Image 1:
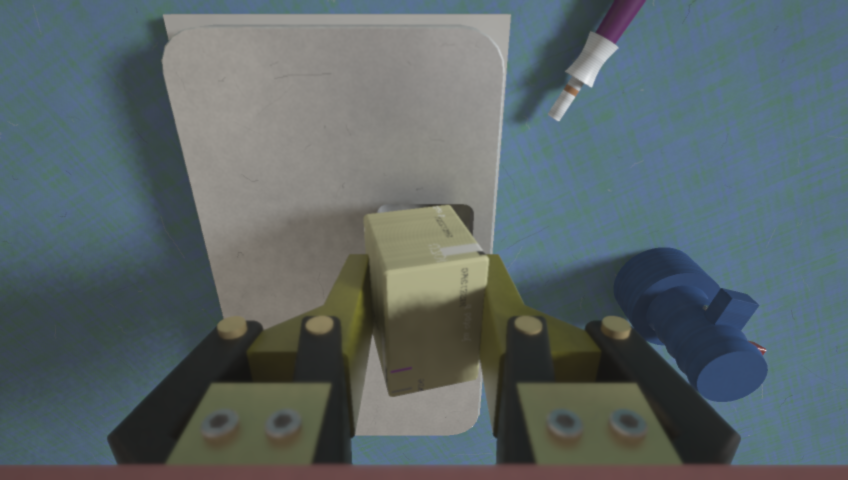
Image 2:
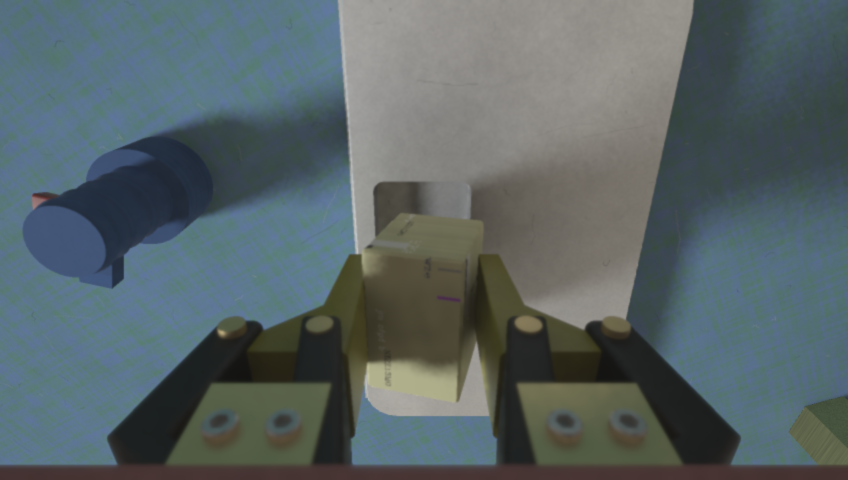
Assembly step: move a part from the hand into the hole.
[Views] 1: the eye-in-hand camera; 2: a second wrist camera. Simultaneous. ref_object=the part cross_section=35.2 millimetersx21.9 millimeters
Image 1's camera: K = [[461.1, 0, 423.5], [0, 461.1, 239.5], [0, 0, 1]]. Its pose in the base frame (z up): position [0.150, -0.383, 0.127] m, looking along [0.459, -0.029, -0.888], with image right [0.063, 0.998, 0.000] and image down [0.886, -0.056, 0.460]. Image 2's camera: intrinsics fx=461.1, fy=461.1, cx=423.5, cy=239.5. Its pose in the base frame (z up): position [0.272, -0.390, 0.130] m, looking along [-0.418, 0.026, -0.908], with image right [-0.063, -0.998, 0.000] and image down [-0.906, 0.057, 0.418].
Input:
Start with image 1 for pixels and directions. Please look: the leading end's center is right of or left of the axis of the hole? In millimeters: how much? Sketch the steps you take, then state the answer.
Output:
Leading end at [408, 268], hole at [425, 268]
Gap along the axis ≈ 8.2 mm
Pushed straight in, it lands at [409, 253]
Its miss has a component of 16.6 px left
Scale that way ≈ 3.58 px/mm
Offset = 16.6 / 3.58 = 4.6 mm
So: Left, 4.6 mm
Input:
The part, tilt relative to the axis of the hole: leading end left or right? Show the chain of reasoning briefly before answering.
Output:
Leading end at [408, 268]
20 mm back along its center line: [429, 316]
If it were straight, that would be at [405, 315]
The difference has a component of 23.7 px right
At about 4.47 px/mm, that's 23.7 / 4.47 = 5.3 mm
Its back end leans asin(5.3 / 20) = 15° that way, so its leading end points left
So: Left
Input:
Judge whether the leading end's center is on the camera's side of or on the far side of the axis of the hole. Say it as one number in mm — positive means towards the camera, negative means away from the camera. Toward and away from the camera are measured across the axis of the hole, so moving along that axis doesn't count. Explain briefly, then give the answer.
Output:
Image 1: leading end at [408, 268], hole at [425, 268]
Image 2: leading end at [439, 278], hole at [422, 249]
Let g be the gap along the axis, d the offset away from image 1's camera, and s the offset to the right in image 1
s ≈ -4.6 mm
In image 1 it looks 0.2 mm out along the axis: 0.51 g + 0.86 d + 0.03 s = 0.2
In image 2 it looks 7.8 mm out along the axis: 0.44 g - 0.9 d - 0.02 s = 7.8
Solving: g = 8.3 mm, d = -4.5 mm
So: 4.5
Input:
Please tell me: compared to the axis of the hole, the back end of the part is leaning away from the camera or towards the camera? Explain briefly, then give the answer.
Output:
Leading end at [408, 268]
20 mm back along its center line: [429, 316]
If it were straight, that would be at [405, 315]
The difference has a component of 3.2 px away from the camera
At about 3.63 px/mm, that's 3.2 / 3.63 = 0.9 mm
Its back end leans asin(0.9 / 20) = 3° that way, so its leading end points towards the camera
So: Away
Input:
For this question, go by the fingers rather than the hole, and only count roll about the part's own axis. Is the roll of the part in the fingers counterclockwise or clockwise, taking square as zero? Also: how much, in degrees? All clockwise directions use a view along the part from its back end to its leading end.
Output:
0°
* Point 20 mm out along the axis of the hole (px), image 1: [425, 310]
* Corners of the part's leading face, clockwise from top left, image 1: [365, 215], [448, 206], [444, 313], [372, 325]
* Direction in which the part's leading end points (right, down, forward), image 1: [-0.26, -0.49, 0.83]
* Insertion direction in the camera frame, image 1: [0.00, -0.46, 0.89]
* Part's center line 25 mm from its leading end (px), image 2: [412, 329]
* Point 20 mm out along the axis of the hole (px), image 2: [422, 286]
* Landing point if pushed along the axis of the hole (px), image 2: [438, 264]
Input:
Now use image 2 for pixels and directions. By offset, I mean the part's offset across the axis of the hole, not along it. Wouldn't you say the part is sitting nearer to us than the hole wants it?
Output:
No
